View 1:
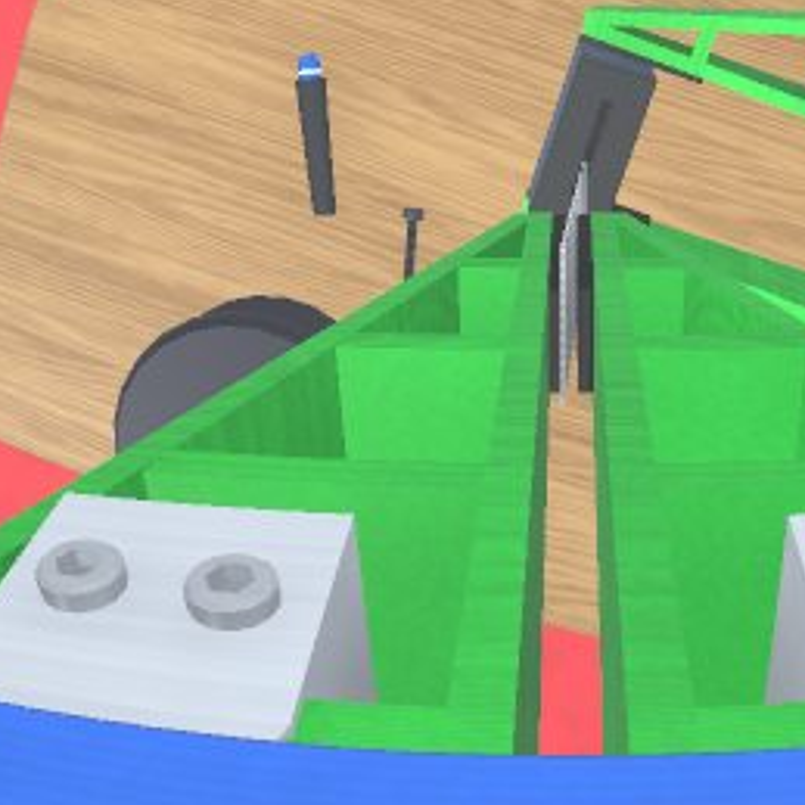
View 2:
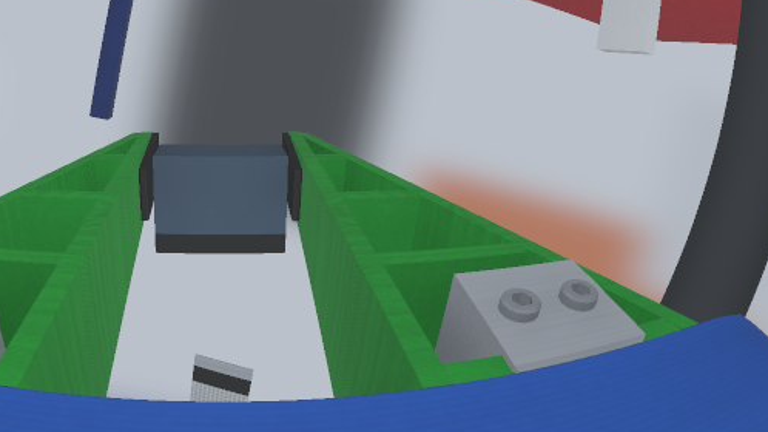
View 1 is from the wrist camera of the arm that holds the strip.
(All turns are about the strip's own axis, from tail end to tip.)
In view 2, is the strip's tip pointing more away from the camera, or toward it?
Toward
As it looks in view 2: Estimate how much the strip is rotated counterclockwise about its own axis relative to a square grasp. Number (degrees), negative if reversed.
0
